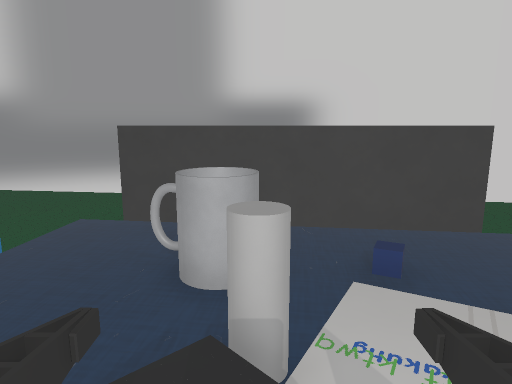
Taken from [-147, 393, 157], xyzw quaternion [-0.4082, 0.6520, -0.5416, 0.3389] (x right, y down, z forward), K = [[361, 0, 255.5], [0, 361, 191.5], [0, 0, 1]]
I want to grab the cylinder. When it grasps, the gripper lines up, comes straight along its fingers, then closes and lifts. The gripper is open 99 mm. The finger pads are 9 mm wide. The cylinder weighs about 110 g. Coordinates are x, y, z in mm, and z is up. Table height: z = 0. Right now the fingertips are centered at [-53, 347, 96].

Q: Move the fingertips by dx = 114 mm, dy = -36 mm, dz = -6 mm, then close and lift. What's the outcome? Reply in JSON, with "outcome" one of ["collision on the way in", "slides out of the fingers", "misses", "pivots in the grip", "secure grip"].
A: {"outcome": "secure grip"}

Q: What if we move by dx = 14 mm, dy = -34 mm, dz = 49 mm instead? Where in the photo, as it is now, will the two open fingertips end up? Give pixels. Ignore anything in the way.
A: [188, 156] and [459, 156]

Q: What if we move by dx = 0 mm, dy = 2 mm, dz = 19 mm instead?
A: [87, 265] and [413, 265]

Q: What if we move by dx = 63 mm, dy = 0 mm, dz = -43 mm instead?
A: [99, 339] and [301, 339]

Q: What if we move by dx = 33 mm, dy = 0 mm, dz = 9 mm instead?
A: [93, 260] and [346, 260]
